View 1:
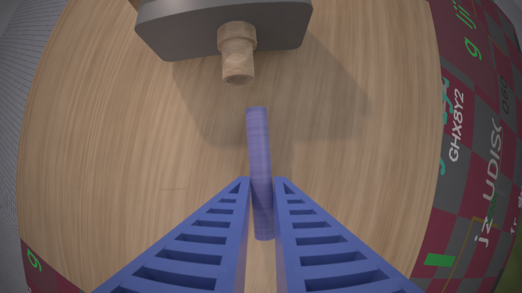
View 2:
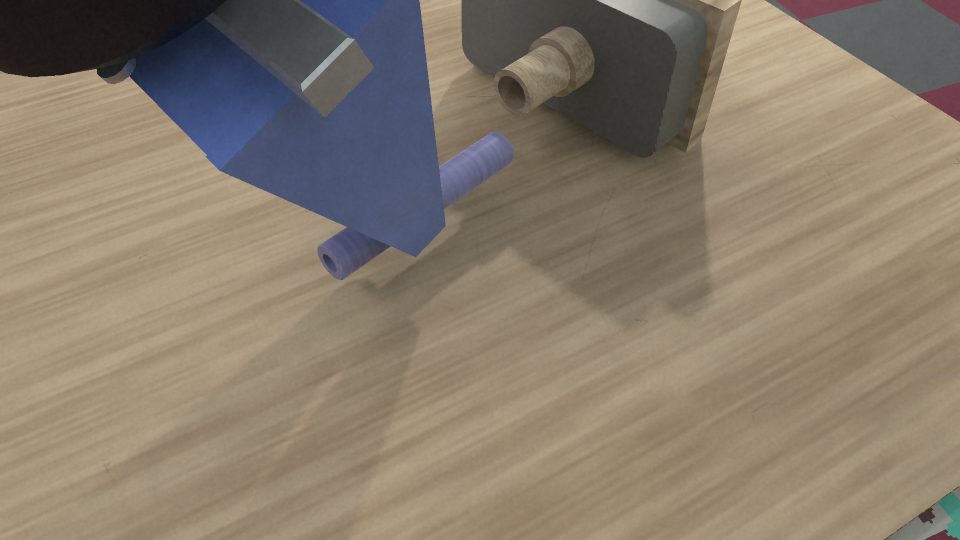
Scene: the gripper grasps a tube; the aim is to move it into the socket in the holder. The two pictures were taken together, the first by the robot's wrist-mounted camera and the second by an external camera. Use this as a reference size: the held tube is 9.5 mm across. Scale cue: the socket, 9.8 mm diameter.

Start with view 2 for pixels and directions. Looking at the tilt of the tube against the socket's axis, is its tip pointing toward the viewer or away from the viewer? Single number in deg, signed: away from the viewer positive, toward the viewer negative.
0
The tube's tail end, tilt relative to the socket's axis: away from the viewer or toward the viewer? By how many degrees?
0°
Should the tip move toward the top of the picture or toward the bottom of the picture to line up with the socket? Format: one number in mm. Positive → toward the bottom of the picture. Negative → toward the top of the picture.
-10
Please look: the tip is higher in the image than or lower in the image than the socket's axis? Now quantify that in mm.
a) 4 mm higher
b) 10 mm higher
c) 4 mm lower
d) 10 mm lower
d
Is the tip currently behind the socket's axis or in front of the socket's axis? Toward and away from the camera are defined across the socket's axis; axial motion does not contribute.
Behind
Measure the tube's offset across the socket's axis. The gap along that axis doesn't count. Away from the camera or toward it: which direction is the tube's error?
Away from the camera.
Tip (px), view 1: [256, 109]
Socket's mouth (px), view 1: [238, 80]
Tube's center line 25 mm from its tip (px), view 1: [260, 166]
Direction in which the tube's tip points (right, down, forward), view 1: [-0.07, -1.00, 0.07]
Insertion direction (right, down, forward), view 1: [-0.07, -1.00, 0.07]
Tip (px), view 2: [500, 148]
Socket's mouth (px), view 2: [511, 93]
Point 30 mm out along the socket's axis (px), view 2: [429, 145]
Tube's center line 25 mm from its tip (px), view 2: [431, 194]
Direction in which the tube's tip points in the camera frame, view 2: [0.69, -0.54, 0.48]
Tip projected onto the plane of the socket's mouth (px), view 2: [527, 129]
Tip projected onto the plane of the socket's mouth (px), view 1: [254, 86]
